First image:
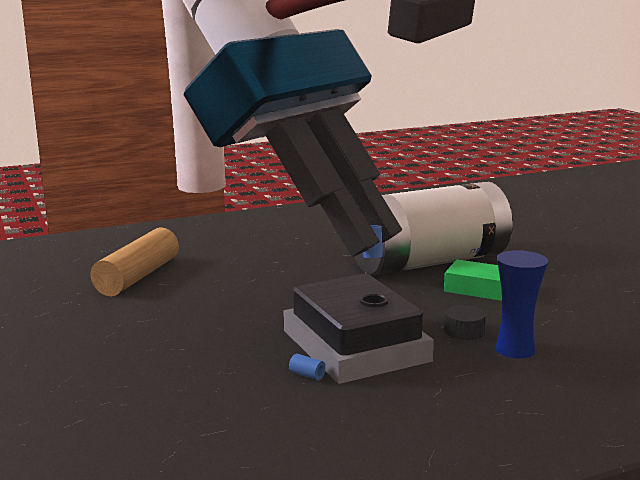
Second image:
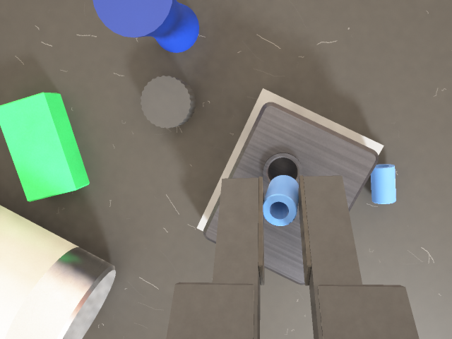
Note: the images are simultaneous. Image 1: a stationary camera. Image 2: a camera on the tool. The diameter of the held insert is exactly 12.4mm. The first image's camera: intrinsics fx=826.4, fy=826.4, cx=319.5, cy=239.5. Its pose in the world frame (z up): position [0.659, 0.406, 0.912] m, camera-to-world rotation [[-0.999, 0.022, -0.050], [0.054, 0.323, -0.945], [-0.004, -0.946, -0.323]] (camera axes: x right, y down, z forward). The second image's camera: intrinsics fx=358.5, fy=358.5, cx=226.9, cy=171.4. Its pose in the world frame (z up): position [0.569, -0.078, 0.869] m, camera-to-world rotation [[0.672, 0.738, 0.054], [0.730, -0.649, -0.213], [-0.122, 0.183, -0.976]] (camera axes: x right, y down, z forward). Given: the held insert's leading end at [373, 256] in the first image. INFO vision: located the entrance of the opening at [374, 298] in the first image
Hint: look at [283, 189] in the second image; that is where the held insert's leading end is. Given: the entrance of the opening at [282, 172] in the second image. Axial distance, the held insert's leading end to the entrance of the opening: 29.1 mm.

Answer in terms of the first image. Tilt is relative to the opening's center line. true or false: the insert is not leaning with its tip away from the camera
true

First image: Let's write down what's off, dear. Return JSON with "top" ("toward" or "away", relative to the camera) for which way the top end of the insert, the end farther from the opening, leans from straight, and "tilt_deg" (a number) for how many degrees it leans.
{"top": "away", "tilt_deg": 10}

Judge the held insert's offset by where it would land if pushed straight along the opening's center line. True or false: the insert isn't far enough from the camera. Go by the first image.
False

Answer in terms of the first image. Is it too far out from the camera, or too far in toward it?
Too far out from the camera, 1 mm.

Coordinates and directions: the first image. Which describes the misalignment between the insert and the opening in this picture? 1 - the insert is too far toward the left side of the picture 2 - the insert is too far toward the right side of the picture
1

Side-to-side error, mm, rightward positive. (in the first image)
-1 mm
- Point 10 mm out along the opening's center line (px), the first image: [374, 284]
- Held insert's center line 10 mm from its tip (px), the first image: [372, 241]
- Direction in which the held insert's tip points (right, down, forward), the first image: [0.05, 0.99, 0.15]
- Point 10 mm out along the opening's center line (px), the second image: [283, 176]
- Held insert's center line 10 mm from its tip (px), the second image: [281, 199]
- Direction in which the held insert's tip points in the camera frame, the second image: [0.23, -0.33, 0.92]
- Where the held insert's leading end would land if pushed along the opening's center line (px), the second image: [281, 175]
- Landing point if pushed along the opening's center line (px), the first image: [372, 297]
